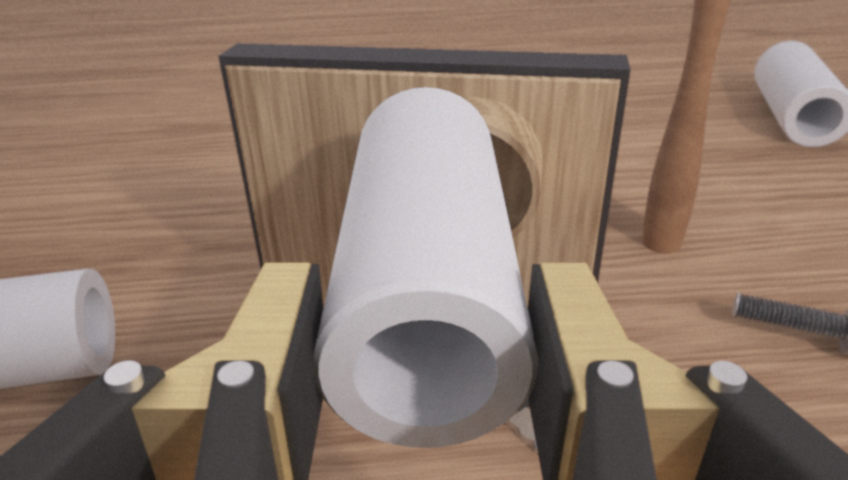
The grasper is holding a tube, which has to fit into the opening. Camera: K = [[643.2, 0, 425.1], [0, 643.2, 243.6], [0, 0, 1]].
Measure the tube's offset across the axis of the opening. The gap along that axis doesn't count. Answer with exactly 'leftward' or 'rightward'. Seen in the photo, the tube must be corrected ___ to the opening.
rightward
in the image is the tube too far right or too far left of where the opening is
too far left
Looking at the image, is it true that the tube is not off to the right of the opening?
Yes
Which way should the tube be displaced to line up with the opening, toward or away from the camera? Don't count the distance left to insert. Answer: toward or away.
away
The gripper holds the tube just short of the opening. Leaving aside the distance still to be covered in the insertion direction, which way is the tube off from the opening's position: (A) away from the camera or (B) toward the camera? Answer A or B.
B
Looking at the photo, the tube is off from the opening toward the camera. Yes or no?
Yes
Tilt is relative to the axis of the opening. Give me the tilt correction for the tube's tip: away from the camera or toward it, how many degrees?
Toward the camera, 4°
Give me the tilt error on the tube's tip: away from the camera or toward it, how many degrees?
Away from the camera, 4°
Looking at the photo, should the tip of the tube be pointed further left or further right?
It should be pointed further right.
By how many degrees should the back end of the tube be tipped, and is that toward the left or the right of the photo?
10°, toward the left.
